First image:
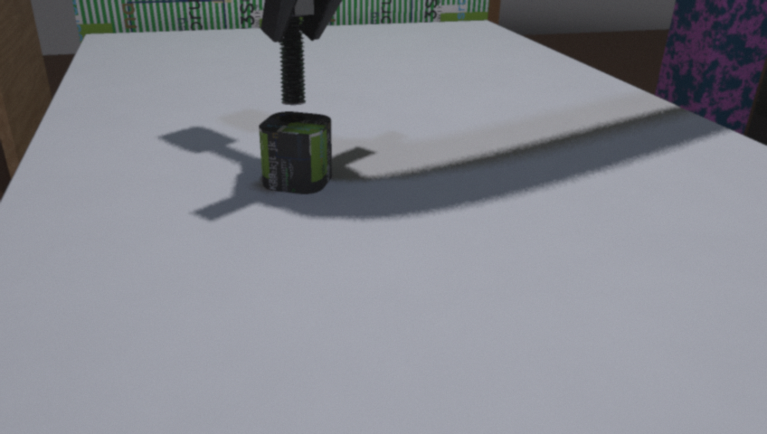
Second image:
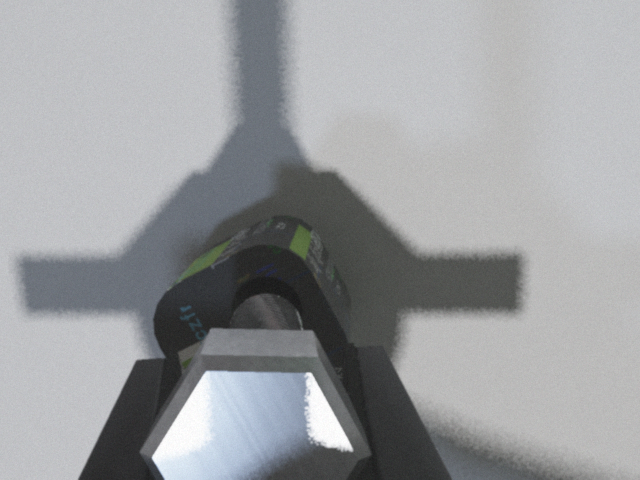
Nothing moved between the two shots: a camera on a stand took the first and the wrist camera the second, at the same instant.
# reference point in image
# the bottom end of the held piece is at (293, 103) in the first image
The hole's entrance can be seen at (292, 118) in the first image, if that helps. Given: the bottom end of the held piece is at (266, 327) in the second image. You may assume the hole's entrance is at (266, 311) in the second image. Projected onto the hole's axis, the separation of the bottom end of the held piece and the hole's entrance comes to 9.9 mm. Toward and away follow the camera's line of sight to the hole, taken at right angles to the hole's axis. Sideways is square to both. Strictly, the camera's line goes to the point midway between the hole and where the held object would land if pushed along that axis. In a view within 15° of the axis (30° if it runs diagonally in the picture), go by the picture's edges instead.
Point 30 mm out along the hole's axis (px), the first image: (290, 71)
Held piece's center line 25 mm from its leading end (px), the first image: (292, 62)
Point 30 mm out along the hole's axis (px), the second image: (247, 359)
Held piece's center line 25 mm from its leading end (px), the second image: (264, 359)
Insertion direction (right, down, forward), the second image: [0.05, -0.21, 0.98]
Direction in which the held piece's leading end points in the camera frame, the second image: [-0.06, -0.11, 0.99]
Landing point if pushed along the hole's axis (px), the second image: (271, 313)
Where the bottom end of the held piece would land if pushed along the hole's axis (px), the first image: (294, 118)

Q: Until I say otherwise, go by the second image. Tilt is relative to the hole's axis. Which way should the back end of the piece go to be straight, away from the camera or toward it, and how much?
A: Away from the camera, 7.5 degrees.

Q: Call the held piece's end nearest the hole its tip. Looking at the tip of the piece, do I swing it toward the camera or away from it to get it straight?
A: Toward

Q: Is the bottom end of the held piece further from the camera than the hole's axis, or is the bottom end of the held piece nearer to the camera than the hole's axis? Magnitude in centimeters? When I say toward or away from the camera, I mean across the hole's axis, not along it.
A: 0.01 cm further

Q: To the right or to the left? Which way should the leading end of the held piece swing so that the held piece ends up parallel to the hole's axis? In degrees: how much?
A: 3.6° right

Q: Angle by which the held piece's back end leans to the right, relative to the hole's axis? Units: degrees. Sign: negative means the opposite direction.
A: 3.6

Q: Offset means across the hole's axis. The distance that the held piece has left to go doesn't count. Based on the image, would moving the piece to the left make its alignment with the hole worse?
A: No

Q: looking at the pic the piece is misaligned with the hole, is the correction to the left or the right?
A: to the left

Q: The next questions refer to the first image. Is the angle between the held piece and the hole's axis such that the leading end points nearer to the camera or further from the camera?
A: Nearer
